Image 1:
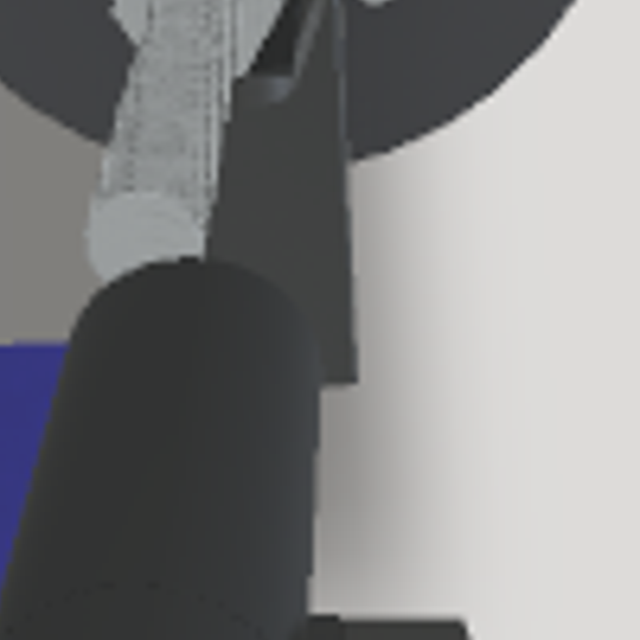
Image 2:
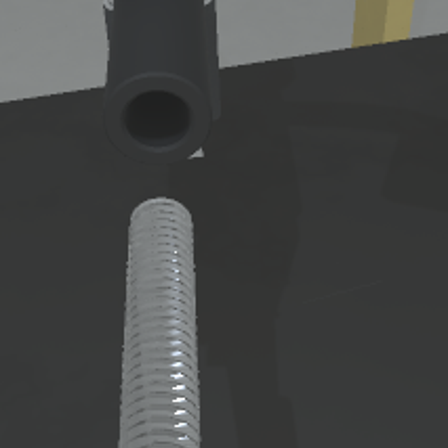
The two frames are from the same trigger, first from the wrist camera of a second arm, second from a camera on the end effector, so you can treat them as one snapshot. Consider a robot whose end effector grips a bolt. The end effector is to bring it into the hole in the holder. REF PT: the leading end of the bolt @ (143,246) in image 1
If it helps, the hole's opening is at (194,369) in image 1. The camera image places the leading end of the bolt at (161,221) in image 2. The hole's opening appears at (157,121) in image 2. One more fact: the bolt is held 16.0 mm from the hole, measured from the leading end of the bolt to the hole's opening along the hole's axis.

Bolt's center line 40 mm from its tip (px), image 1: (192,30)
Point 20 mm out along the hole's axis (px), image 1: (217,221)
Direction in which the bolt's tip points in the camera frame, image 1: [0.00, 0.37, -0.93]
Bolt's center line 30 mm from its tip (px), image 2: (160,406)
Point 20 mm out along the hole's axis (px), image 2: (156,212)
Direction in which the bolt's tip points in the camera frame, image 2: [-0.03, -0.63, 0.78]
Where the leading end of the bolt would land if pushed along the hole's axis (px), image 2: (161,149)
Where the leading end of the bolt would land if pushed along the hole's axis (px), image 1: (116,367)
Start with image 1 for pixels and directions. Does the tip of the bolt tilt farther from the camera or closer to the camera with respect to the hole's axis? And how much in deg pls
0°
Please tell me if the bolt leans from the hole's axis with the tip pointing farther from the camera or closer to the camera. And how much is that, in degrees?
0°
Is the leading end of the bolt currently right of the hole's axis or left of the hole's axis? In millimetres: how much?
Left, 4.5 mm
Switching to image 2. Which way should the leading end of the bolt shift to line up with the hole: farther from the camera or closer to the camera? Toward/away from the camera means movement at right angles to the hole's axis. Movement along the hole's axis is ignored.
Closer
